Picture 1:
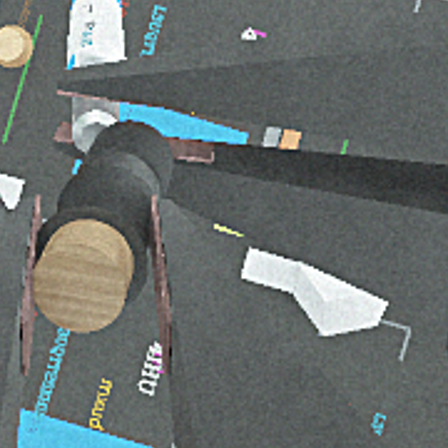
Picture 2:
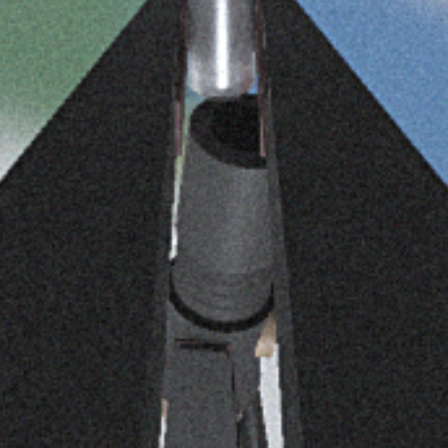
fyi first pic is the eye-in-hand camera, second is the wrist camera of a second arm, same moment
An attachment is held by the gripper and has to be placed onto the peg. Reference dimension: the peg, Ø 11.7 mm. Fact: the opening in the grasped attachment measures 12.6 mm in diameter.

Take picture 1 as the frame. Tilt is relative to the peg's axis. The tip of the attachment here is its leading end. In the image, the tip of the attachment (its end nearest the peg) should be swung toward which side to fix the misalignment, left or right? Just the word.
left

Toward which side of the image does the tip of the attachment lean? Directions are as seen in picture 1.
Right

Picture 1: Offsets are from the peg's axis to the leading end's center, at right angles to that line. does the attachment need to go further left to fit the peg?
yes

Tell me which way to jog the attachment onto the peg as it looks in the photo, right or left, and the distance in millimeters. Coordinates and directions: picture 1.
Left, 8.0 millimeters

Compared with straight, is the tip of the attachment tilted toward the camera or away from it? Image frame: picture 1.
The tip is tilted 9° away from the camera.

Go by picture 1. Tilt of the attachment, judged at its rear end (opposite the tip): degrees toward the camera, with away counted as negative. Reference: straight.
9°

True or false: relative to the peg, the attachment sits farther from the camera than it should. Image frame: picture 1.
True

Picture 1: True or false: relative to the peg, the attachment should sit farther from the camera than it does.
False

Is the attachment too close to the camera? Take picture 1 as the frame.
No.
